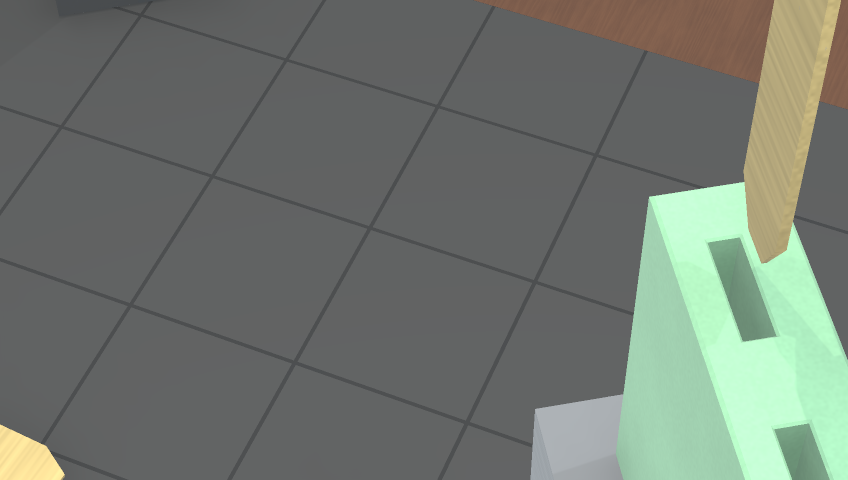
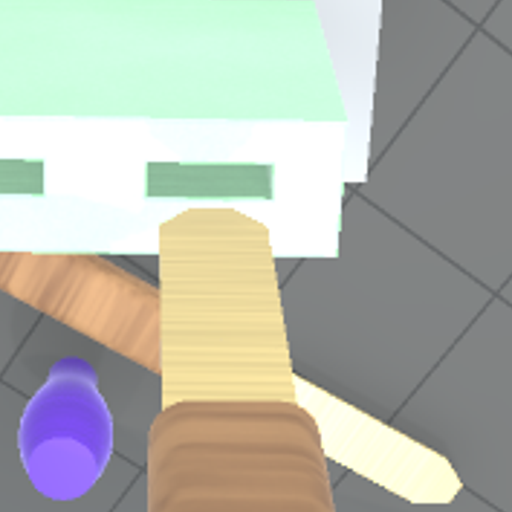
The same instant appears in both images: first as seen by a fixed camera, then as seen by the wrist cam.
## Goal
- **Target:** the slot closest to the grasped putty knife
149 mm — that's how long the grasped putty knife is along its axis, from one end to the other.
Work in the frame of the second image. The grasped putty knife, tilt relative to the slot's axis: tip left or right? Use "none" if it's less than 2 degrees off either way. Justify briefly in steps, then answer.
Tip at [211, 211]
50 mm back along its center line: [224, 355]
If it were straight, that would be at [219, 355]
The difference has a component of 5.0 px right
At about 8.56 px/mm, that's 5.0 / 8.56 = 0.6 mm
Its rear end leans asin(0.6 / 50) = 1° that way, so its tip points left
=> none

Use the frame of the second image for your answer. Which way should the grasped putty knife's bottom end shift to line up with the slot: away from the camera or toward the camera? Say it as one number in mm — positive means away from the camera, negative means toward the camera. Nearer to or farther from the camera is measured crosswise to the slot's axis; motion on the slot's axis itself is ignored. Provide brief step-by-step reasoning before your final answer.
The second image: tip at [211, 211], slot at [209, 181]
The first image: tip at [757, 246], slot at [741, 286]
Let g be the gap along the axis, d the offset away from the second image's camera, and s the offset to the right in the second image
s ≈ 0.1 mm
In the second image it looks 4.0 mm out along the axis: 0.31 g + 0.95 d = 4.0
In the first image it looks 6.1 mm out along the axis: 0.61 g + 0.41 d + 0.68 s = 6.1
Solving: g = 9.0 mm, d = 1.3 mm
=> -1.3
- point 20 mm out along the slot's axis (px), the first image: [759, 199]
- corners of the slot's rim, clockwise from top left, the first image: [707, 240], [740, 235], [776, 334], [743, 340]
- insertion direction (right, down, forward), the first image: [0.01, 0.61, 0.79]
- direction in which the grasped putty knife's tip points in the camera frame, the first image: [0.01, 0.62, 0.78]
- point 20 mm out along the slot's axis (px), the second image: [212, 229]
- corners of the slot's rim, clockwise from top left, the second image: [146, 162], [273, 165], [271, 199], [146, 197]
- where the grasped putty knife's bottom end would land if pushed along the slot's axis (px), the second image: [210, 190]
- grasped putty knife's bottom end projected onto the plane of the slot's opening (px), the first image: [749, 284]
